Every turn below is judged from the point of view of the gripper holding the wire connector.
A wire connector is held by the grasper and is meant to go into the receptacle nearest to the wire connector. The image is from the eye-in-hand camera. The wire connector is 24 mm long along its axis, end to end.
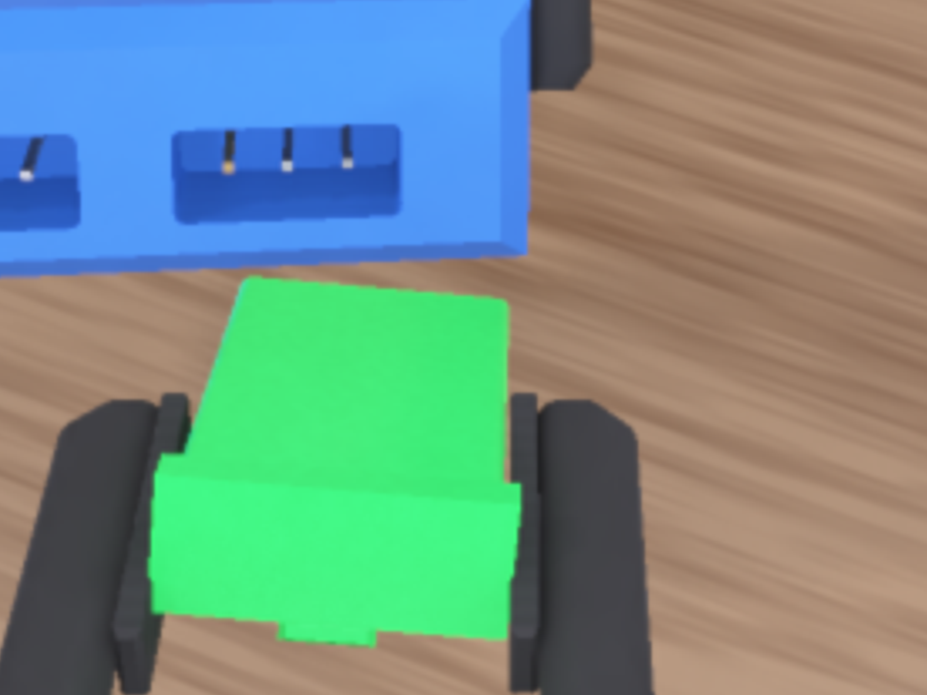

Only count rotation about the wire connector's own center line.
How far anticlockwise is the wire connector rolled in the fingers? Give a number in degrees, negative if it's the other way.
-5
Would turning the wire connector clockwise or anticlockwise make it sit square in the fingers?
Anticlockwise
